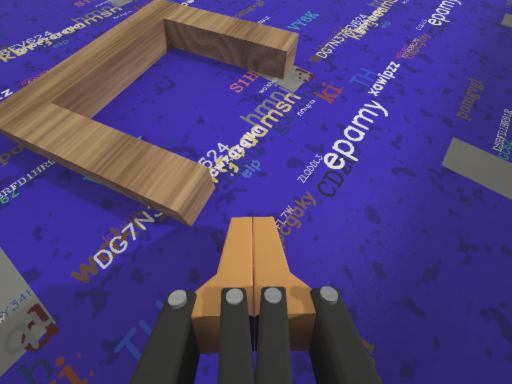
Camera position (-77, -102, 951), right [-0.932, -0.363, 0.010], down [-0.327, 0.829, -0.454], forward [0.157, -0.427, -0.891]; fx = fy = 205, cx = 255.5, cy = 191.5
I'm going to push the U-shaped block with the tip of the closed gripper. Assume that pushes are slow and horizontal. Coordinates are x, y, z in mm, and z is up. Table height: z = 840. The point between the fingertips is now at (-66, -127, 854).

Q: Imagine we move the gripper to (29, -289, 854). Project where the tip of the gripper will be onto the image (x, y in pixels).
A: (220, 28)

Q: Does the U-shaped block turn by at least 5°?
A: Yes

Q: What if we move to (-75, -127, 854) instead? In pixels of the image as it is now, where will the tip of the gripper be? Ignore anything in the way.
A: (269, 239)

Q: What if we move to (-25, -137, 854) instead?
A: (187, 188)

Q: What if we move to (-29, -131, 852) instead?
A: (189, 202)
